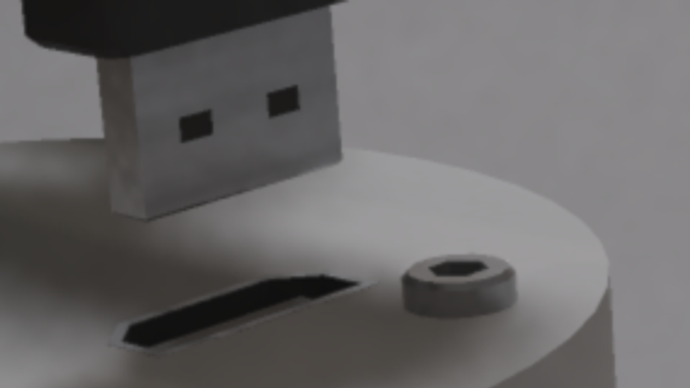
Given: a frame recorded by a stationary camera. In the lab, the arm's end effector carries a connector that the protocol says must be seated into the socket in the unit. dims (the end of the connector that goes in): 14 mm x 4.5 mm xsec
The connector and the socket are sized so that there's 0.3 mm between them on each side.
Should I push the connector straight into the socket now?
Yes. It's lined up and straight, so guide it straight in.

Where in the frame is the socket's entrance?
[232, 310]

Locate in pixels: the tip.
[218, 187]

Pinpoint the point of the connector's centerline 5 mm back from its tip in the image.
[209, 94]

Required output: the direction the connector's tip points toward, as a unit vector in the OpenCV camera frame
[0.04, 0.92, 0.38]

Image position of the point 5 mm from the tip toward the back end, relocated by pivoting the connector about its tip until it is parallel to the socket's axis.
[209, 94]

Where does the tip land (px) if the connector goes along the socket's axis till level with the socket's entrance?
[229, 309]
